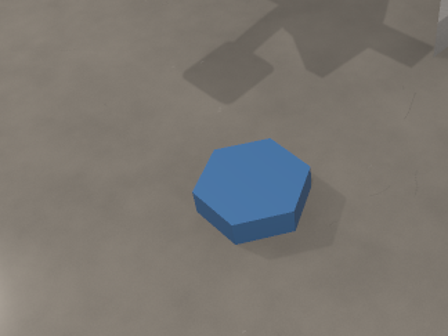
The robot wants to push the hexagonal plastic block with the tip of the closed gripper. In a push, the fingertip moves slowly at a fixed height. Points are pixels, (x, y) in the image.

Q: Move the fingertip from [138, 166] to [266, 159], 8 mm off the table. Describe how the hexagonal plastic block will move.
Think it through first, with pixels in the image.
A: In the image, it goes mostly right.
The center of mass is at [253, 189].
The push's line passes above the center of mass.
Pushing right, above the center of mass, turns it clockwise.
Answer: It slides, and turns clockwise by about 45° (seen from above).
